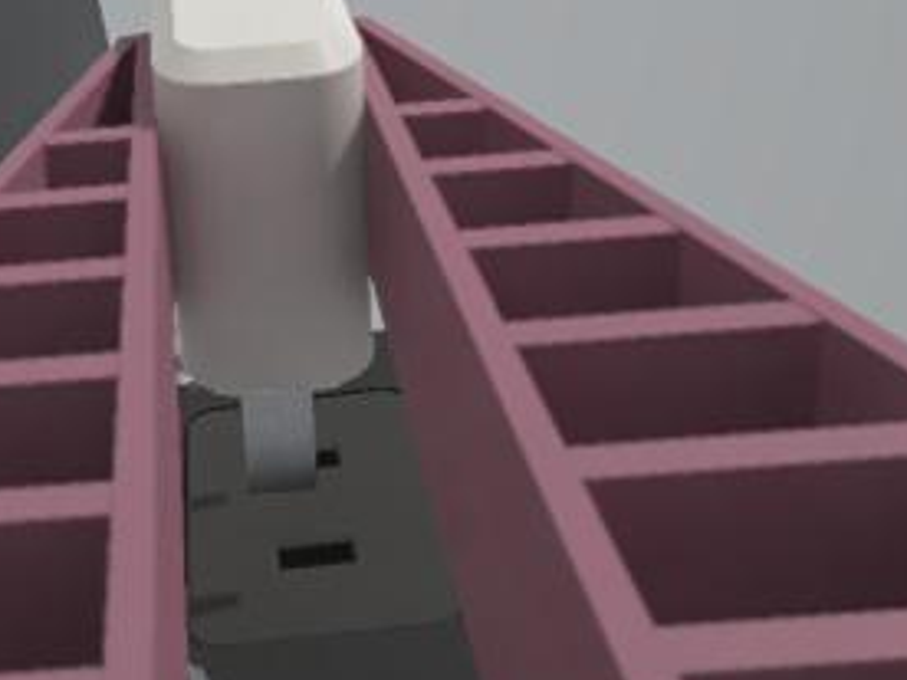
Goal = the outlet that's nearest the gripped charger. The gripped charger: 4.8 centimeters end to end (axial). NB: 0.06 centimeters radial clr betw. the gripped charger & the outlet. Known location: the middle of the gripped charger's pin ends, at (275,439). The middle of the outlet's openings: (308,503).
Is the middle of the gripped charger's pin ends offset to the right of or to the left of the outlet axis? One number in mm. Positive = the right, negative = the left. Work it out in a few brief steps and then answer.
Tip at (275,439), outlet at (308,503)
Gap along the axis ≈ 11.0 mm
Pushed straight in, it lands at (290,529)
Its miss has a component of 21.9 px to the left
Scale that way ≈ 9.82 px/mm
Offset = 21.9 / 9.82 = 2.2 mm
Answer: -2.2
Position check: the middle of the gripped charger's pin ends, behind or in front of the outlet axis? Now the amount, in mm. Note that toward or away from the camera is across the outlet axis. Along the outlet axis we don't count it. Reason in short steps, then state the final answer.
Tip at (275,439), outlet at (308,503)
Gap along the axis ≈ 11.0 mm
Pushed straight in, it lands at (290,529)
Its miss has a component of 22.9 px toward the viewer
Scale that way ≈ 7.6 px/mm
Offset = 22.9 / 7.6 = 3.0 mm
Answer: in front, 3.0 mm
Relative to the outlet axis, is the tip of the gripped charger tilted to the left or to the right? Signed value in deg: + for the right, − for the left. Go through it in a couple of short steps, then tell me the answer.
Tip at (275,439)
30 mm back along its center line: (257,169)
If it were straight, that would be at (230,169)
The difference has a component of 25.9 px to the right
At about 11.08 px/mm, that's 25.9 / 11.08 = 2.3 mm
Its tail end leans asin(2.3 / 30) = 4° that way, so its tip points to the left
Answer: -4
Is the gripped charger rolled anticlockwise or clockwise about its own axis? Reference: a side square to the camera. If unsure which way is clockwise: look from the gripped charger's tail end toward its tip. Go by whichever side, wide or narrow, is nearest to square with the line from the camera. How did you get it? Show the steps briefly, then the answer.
Across its tip, its midline runs from (243,442) to (307,437)
Square to the camera, that would run from (243,440) to (307,438)
So it's rolled about 3° anticlockwise
Answer: anticlockwise
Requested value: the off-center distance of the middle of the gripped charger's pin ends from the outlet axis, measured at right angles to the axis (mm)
3.7 mm
